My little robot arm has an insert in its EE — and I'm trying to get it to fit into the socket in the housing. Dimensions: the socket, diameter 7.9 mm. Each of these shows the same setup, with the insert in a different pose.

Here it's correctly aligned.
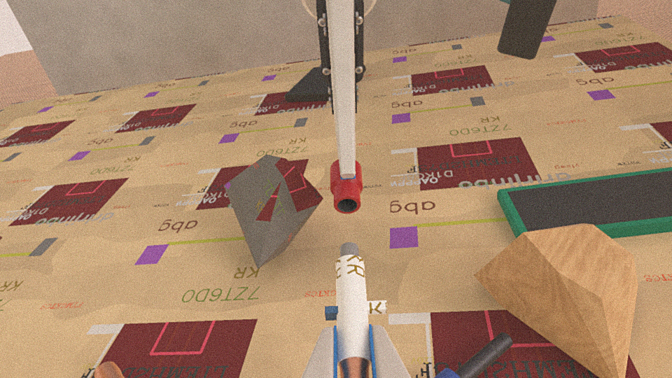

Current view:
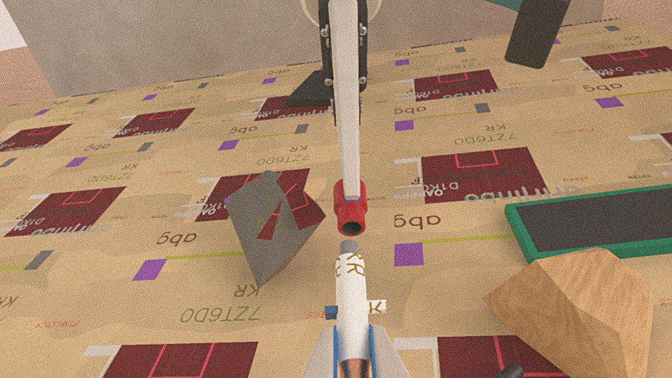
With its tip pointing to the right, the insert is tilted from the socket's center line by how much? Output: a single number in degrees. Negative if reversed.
0
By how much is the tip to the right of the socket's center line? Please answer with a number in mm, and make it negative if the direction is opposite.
-1.4
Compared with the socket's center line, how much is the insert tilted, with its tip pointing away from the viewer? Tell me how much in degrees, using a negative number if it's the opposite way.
-2
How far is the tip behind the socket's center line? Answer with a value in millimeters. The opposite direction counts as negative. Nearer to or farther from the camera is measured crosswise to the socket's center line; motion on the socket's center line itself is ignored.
-3.4
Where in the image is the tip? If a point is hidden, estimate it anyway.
(348, 244)
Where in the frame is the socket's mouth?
(351, 228)
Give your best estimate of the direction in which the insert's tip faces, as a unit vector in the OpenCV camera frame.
[-0.02, -0.75, 0.66]

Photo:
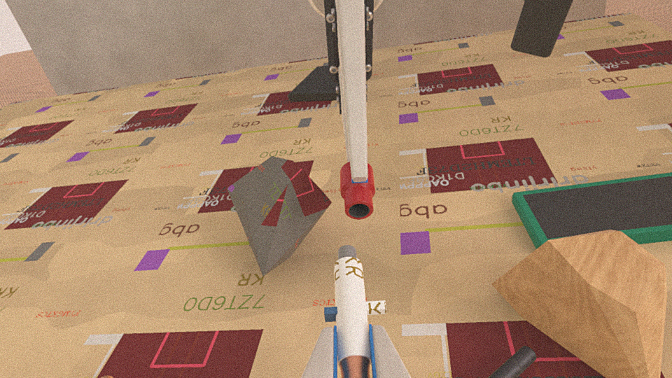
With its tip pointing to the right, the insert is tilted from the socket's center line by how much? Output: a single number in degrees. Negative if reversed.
-1
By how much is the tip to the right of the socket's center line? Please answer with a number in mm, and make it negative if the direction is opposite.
-5.8
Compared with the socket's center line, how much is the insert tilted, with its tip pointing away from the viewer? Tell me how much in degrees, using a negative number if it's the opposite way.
3
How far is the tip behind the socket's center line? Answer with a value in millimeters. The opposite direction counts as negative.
8.0
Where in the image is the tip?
(347, 250)
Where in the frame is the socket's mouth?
(359, 210)
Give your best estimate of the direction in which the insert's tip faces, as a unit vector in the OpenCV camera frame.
[-0.04, -0.68, 0.74]

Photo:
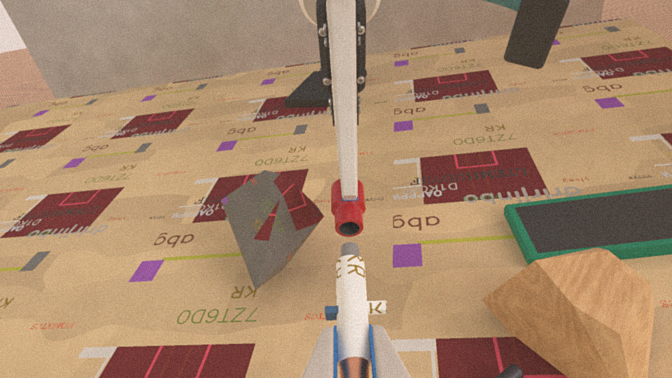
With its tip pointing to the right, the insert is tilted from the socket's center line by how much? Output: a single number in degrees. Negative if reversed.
0
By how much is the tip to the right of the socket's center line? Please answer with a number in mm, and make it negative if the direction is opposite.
-0.2
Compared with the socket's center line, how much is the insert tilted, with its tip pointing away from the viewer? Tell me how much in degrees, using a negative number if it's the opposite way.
0
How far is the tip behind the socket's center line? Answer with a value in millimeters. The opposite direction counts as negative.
0.1
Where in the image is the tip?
(349, 247)
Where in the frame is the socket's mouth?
(349, 228)
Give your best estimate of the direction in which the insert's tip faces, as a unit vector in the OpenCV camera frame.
[-0.02, -0.72, 0.70]
